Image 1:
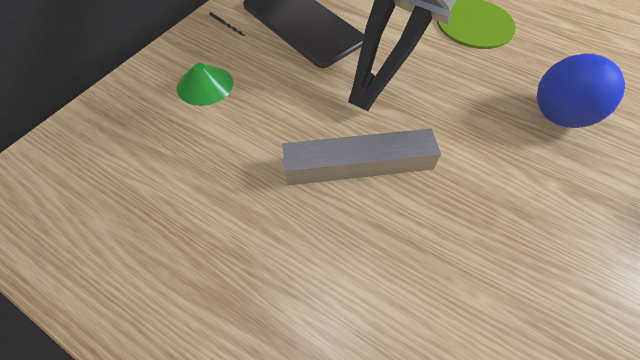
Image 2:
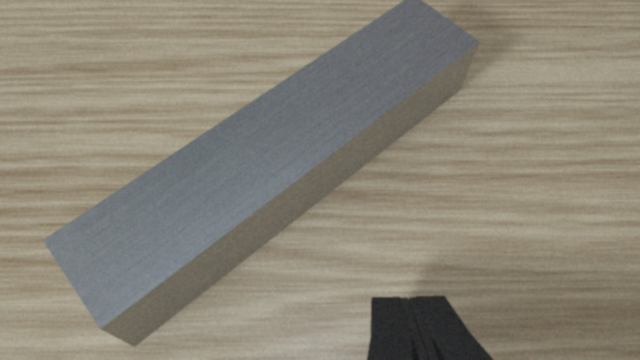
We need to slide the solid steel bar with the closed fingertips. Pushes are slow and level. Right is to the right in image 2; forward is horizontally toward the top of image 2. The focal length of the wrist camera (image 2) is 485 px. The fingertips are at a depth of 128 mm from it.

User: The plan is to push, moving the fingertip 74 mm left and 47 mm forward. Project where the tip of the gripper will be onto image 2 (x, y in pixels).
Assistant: (155, 170)

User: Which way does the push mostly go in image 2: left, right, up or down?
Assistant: left

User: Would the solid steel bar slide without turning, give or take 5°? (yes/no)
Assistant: no
